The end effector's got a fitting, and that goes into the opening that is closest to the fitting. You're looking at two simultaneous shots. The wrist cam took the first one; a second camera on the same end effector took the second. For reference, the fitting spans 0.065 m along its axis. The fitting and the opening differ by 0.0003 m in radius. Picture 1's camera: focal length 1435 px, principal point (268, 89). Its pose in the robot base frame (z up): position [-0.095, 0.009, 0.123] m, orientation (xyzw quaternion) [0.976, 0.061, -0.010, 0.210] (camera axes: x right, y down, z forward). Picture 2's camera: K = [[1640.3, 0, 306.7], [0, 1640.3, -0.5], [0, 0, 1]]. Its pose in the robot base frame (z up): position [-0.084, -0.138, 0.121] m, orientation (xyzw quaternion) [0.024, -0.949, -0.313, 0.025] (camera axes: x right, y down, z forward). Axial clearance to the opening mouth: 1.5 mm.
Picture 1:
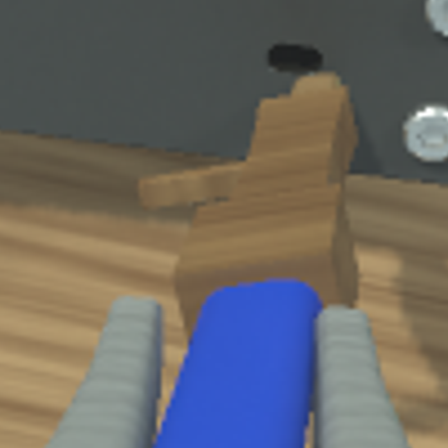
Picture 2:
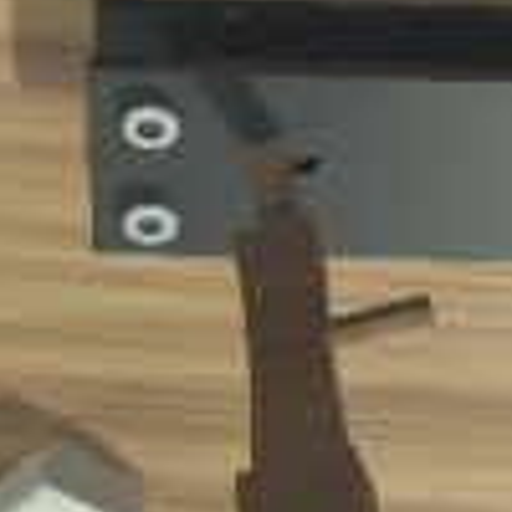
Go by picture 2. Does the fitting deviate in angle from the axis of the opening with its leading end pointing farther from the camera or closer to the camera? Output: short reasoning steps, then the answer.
Leading end at (269, 161)
30 mm back along its center line: (303, 457)
If it were straight, that would be at (275, 434)
The difference has a component of 25.6 px farther from the camera
At about 8.58 px/mm, that's 25.6 / 8.58 = 3.0 mm
Its tail end leans asin(3.0 / 30) = 6° that way, so its leading end points closer to the camera
So: Closer
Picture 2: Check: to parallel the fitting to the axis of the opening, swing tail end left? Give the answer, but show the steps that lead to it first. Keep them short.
Leading end at (269, 161)
30 mm back along its center line: (303, 457)
If it were straight, that would be at (275, 434)
The difference has a component of 26.6 px right
At about 13.39 px/mm, that's 26.6 / 13.39 = 2.0 mm
Its tail end leans asin(2.0 / 30) = 4° that way, so its leading end points left
So: Yes
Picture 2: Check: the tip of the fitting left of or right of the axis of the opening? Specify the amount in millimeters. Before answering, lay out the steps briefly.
Leading end at (269, 161), opening at (292, 163)
Gap along the axis ≈ 1.5 mm
Pushed straight in, it lands at (269, 150)
Its miss has a component of 22.5 px left
Scale that way ≈ 11.14 px/mm
Offset = 22.5 / 11.14 = 2.0 mm
So: 2.0 mm left
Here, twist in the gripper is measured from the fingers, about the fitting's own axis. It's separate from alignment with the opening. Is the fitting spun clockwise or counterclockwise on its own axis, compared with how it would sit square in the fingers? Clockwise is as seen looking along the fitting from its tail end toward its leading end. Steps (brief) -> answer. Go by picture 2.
Across its leading end, its midline runs from (248, 167) to (291, 155)
Square in the fingers, that would run from (247, 163) to (292, 159)
So it's rolled about 15° counterclockwise
So: Counterclockwise
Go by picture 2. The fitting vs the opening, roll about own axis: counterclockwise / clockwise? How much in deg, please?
19 deg counterclockwise
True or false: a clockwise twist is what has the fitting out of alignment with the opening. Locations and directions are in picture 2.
False
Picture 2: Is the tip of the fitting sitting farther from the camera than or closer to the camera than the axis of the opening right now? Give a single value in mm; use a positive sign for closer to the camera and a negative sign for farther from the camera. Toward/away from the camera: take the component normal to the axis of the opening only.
1.6
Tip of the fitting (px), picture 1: (317, 85)
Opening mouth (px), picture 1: (294, 60)
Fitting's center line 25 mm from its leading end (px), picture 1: (289, 198)
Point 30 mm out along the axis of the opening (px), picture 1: (281, 236)
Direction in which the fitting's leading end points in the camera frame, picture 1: [0.11, -0.31, 0.94]
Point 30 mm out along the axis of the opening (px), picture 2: (302, 431)
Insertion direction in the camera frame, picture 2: [-0.03, -0.60, 0.80]
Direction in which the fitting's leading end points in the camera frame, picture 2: [-0.10, -0.67, 0.74]
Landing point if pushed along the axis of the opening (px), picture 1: (317, 78)
